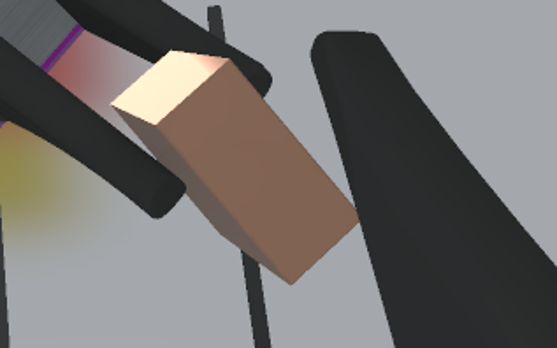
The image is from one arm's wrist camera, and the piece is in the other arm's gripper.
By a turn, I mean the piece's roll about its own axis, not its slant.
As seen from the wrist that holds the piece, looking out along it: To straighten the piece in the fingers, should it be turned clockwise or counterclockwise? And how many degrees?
8 deg clockwise
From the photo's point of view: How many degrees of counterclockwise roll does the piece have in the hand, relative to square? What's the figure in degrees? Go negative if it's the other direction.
-8
